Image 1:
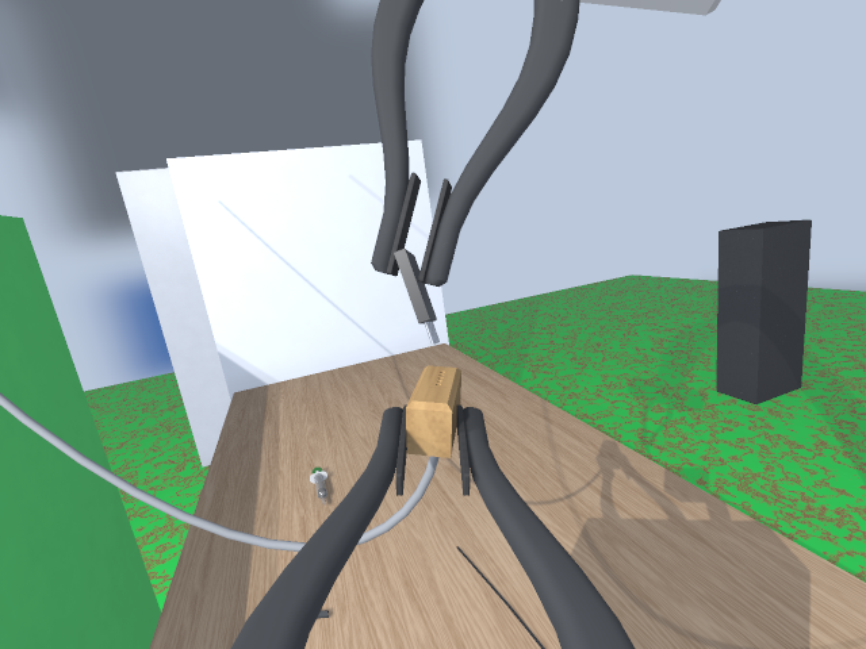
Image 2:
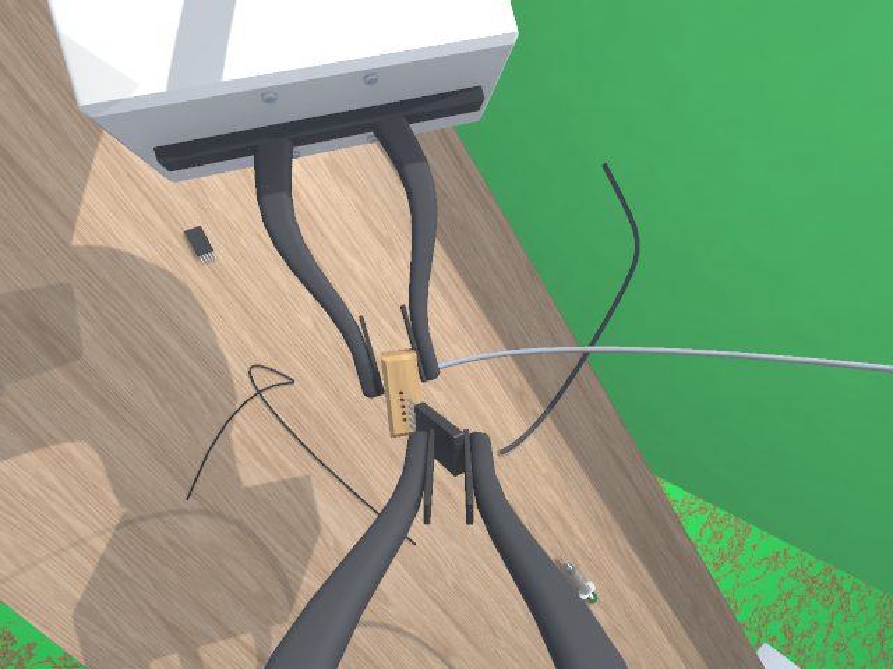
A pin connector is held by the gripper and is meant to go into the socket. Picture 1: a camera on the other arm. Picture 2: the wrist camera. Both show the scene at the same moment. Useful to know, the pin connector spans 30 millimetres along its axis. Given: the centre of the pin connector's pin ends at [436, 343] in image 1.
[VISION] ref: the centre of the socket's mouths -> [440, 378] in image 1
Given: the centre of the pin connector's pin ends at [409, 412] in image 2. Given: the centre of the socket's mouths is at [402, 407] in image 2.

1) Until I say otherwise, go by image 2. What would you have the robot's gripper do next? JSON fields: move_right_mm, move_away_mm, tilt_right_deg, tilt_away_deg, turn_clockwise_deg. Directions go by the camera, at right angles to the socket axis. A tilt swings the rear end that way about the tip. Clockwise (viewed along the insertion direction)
{"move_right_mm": -1.6, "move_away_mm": 0.7, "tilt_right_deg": -20, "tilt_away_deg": -19, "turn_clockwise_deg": 2}
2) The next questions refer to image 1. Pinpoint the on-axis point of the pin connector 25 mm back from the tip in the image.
[409, 267]
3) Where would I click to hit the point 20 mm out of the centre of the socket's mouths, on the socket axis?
[441, 317]
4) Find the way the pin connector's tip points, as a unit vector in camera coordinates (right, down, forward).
[0.33, 0.94, -0.04]
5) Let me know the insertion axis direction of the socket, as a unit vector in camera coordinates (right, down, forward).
[-0.02, 0.96, 0.27]
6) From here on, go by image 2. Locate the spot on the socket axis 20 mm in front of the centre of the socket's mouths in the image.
[407, 422]
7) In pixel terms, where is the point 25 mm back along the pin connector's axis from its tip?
[450, 447]
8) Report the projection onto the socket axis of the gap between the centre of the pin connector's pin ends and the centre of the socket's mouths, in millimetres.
11.8 mm
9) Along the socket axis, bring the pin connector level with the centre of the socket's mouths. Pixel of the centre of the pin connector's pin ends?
[406, 403]
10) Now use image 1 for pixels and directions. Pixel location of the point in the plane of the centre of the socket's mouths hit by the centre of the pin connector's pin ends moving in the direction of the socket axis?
[435, 378]
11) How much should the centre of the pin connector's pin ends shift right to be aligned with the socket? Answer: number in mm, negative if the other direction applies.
1.6
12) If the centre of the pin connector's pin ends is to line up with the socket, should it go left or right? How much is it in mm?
right, 1.6 mm
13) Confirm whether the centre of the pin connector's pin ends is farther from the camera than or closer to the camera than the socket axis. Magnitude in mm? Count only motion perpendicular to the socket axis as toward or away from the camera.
closer, 0.7 mm
